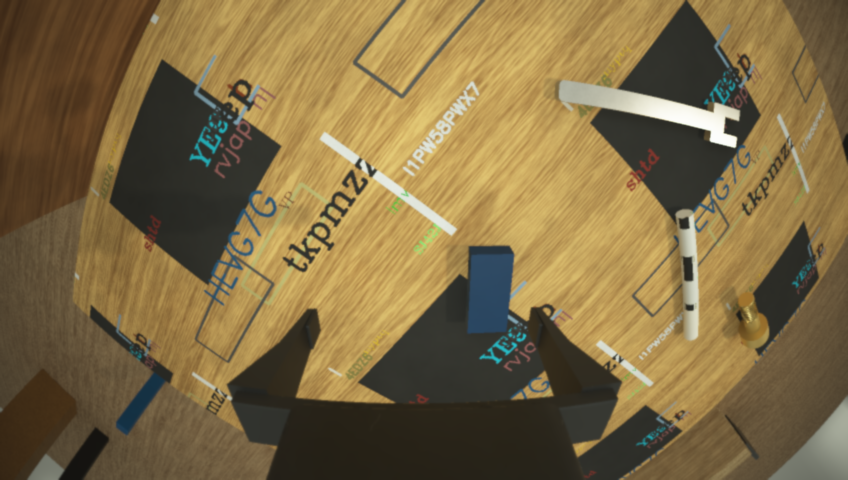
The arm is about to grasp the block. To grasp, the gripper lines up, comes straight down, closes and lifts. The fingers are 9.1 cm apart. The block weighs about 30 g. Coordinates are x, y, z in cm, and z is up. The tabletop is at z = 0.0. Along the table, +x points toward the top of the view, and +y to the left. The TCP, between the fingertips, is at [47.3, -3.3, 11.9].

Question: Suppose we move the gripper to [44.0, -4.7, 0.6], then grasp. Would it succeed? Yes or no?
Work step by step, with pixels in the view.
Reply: Open fingertips: [380, 271] and [503, 270]
Their height above the table: 0.6 cm
Way in: a finger hits the block at [507, 268].
Answer: No

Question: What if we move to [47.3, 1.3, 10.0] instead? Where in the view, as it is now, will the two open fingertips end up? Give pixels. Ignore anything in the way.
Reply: [245, 294] and [424, 297]

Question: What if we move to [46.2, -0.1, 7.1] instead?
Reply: [289, 287] and [448, 288]
